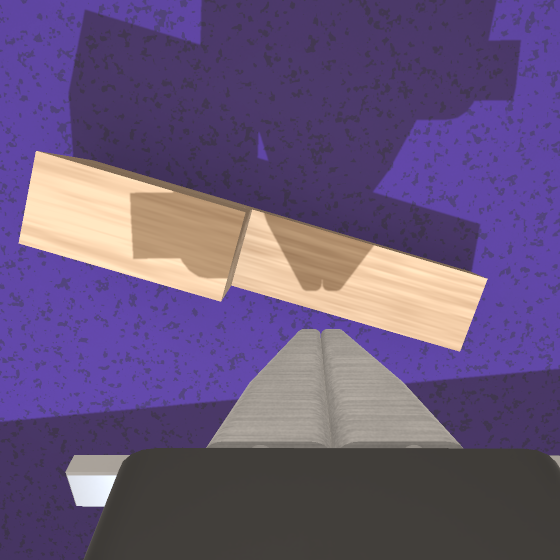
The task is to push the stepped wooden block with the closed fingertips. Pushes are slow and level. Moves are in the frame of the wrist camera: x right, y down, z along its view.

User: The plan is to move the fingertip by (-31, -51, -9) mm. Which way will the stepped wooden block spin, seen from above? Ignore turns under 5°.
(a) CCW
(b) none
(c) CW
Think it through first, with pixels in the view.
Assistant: The push goes from (320, 345) to (227, 191).
In the view, it goes mostly up.
The center of mass is at (223, 243). Projected to the push's height, it's at (215, 249).
The push's line passes right of the center of mass.
Pushing up, right of the center of mass, turns it counterclockwise.
Answer: a

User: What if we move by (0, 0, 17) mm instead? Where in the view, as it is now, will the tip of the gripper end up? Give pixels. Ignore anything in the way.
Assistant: (316, 339)

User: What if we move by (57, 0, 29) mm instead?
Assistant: (454, 335)

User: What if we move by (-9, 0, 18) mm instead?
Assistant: (293, 340)

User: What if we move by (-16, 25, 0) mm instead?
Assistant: (272, 417)
